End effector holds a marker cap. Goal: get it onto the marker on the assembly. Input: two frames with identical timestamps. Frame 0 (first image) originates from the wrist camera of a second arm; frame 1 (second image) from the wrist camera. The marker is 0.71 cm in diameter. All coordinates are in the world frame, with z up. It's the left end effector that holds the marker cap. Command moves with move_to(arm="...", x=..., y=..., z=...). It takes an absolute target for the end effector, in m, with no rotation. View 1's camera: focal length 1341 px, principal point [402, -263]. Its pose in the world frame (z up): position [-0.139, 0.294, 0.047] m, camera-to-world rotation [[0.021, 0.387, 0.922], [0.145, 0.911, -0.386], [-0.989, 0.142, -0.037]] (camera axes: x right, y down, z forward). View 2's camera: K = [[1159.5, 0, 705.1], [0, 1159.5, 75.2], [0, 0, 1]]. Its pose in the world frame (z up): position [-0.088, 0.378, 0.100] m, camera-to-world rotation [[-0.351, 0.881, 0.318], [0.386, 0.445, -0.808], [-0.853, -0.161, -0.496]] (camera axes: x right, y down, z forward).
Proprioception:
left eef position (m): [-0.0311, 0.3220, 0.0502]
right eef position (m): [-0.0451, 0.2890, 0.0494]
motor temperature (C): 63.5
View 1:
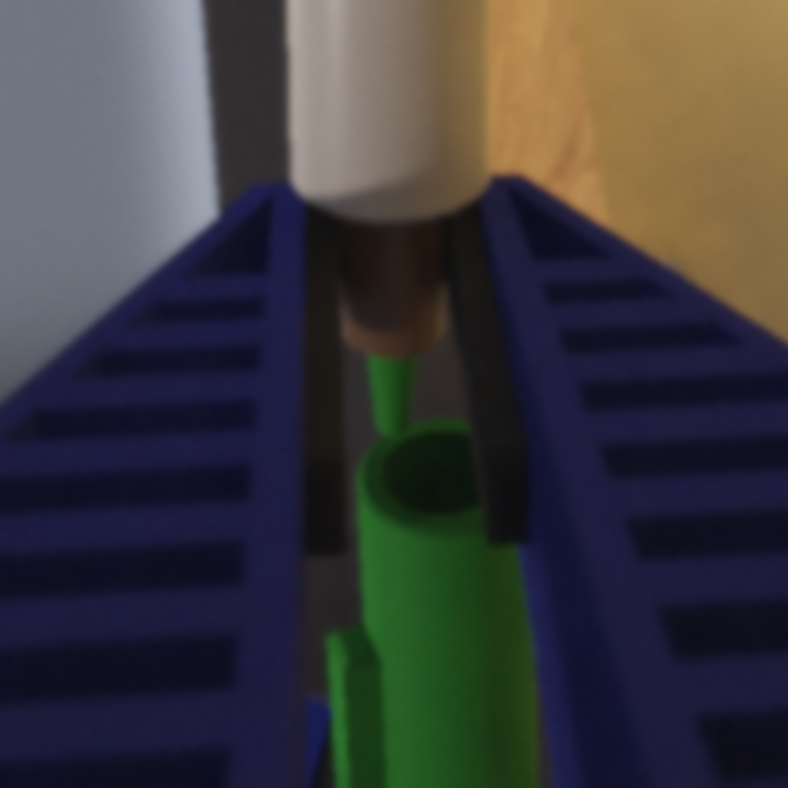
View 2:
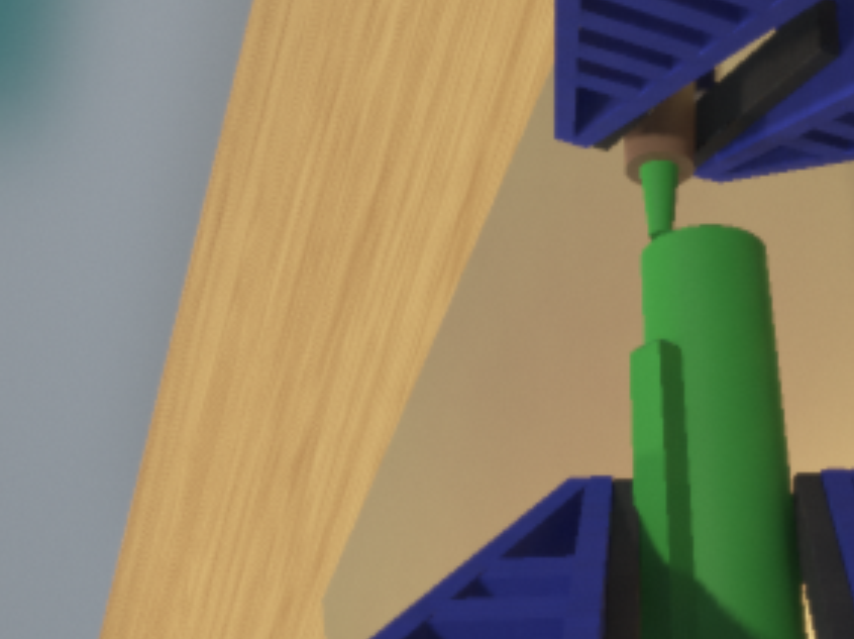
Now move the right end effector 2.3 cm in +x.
move_to(arm="right", x=-0.0221, y=0.2890, z=0.0494)
